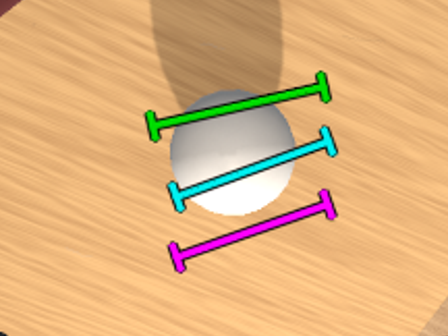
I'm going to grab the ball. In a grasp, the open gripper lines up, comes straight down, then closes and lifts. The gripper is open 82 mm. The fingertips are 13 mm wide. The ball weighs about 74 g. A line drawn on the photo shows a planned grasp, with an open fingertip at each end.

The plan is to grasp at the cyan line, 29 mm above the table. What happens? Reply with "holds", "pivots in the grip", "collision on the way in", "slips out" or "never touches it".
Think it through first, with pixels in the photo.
Open fingertips: (176, 196) and (328, 141)
Way in: clear.
The fingers overlap it by 32 mm from their tips.
Width at the pads: 58 mm
Once gripped, the pads press on it about 20° from head-on.
Weight: about 74 g
Center of mass: (232, 152), 13 mm horizontally from the middle of where it's gripped
The pads can hold that.
Answer: holds
